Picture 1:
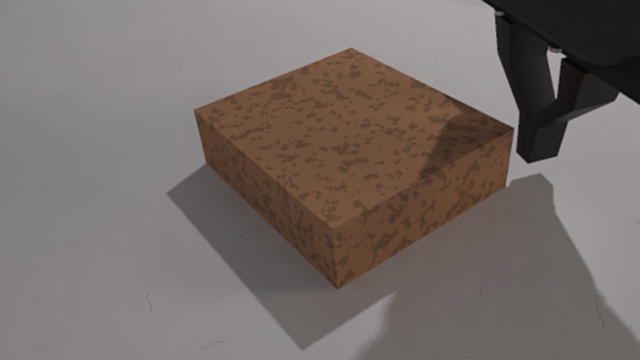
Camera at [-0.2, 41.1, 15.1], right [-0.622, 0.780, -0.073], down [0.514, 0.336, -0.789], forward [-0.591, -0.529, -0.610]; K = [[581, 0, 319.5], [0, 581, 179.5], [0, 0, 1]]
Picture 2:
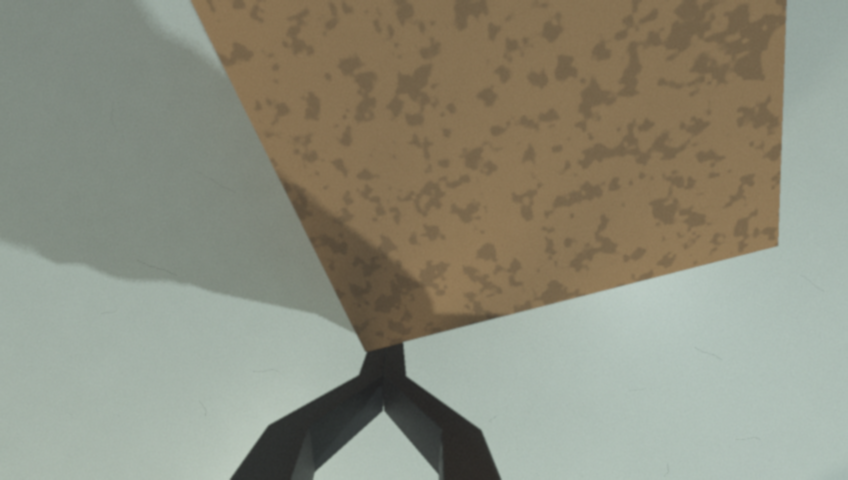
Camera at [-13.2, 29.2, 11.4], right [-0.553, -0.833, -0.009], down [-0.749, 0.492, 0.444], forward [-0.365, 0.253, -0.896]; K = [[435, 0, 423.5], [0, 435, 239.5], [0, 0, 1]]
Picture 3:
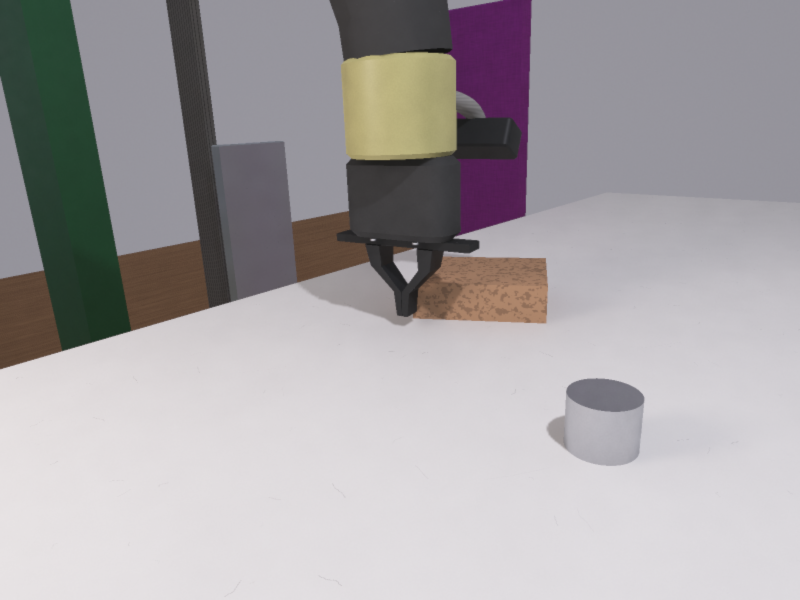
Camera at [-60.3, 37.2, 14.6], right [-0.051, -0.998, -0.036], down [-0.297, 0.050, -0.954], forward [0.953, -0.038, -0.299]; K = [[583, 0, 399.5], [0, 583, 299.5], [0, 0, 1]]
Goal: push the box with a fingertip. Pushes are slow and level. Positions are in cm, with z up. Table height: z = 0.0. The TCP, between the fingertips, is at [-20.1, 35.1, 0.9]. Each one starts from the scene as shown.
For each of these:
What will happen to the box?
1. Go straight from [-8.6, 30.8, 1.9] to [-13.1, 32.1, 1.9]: It slides, and turns counterclockwise by about 20° (seen from above).
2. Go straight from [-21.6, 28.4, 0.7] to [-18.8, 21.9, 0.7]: It slides, and turns counterclockwise by about 25° (seen from above).
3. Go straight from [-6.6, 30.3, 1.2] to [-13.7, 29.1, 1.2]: It slides along with almost no turn.
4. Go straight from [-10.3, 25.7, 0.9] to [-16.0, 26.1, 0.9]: It slides, and turns clockwise by about 30° (seen from above).
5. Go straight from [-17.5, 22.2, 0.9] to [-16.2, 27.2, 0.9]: It slides along with almost no turn.
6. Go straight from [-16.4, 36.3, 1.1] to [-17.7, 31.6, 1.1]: It slides, and turns counterclockwise by about 20° (seen from above).
